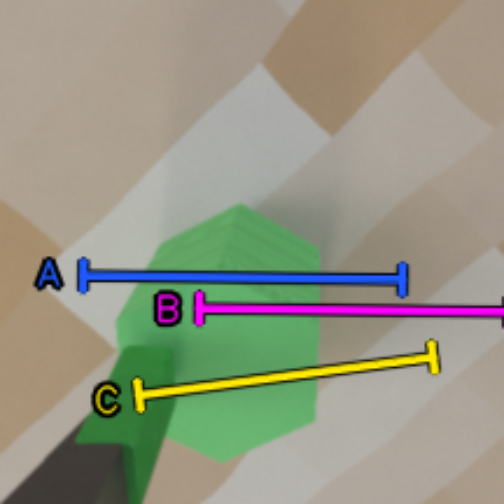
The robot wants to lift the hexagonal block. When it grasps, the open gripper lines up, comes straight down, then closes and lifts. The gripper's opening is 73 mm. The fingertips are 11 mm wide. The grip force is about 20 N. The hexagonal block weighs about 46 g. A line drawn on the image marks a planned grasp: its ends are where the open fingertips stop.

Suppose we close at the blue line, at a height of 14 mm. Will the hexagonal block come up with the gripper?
Yes
